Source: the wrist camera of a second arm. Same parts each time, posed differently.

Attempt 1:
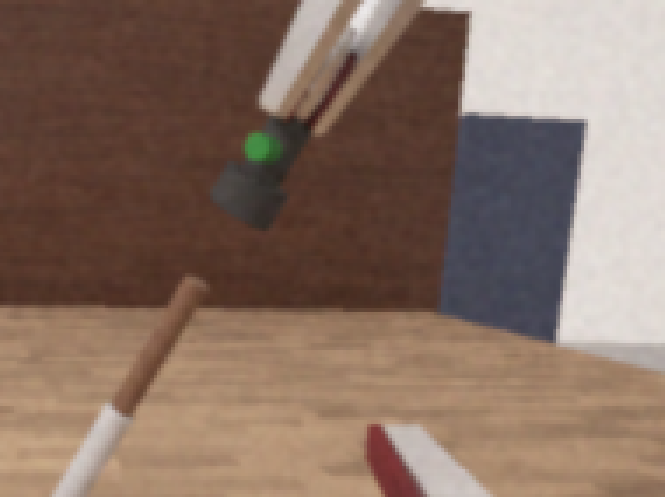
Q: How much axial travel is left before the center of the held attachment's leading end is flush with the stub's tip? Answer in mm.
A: 20.5 mm

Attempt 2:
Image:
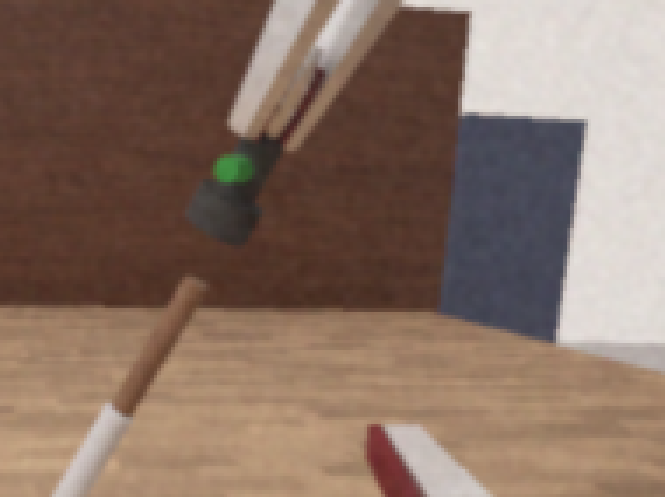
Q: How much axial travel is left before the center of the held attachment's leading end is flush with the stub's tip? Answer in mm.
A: 13.5 mm

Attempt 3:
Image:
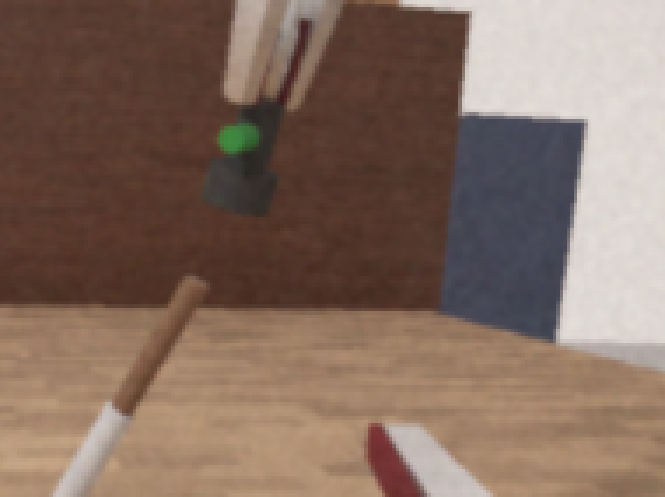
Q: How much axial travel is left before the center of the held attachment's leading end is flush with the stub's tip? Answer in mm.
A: 21.4 mm

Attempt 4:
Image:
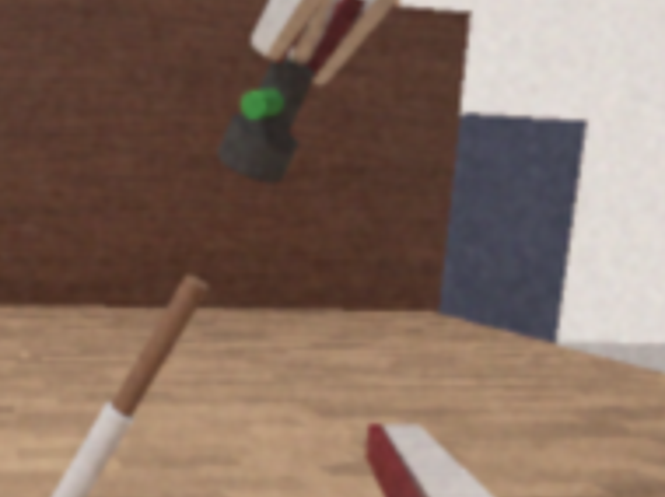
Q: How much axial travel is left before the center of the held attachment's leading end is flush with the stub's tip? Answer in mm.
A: 31.3 mm

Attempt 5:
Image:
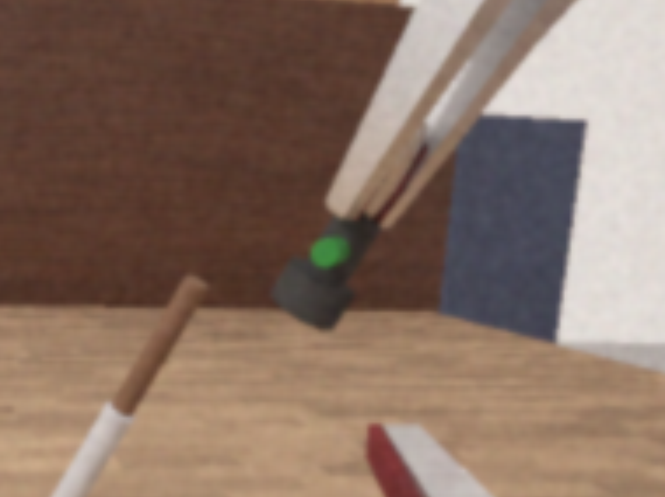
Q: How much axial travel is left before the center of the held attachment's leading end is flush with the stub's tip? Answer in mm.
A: 11.0 mm

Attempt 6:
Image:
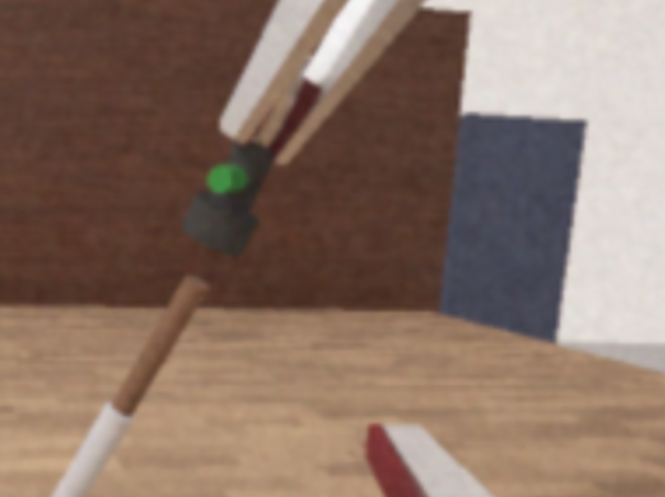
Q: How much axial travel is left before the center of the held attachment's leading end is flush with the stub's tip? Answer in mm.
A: 10.9 mm

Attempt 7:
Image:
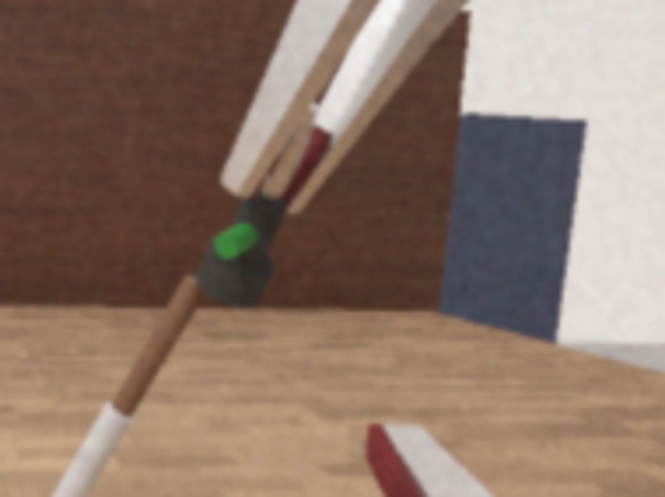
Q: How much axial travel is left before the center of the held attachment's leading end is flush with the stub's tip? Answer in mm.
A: 3.8 mm

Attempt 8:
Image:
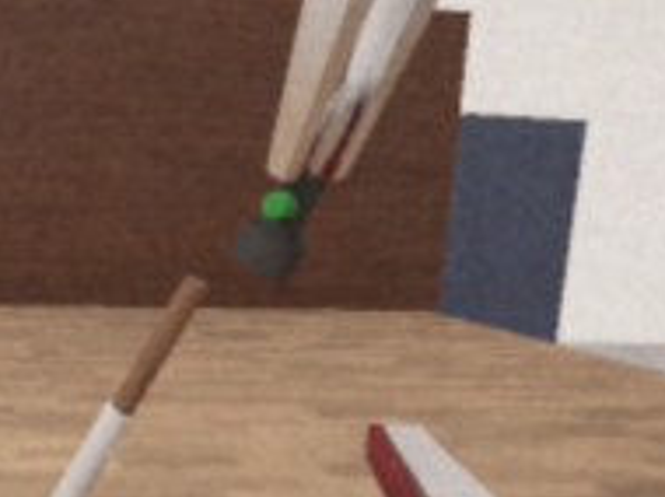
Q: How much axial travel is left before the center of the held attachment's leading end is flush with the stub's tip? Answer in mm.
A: 10.9 mm
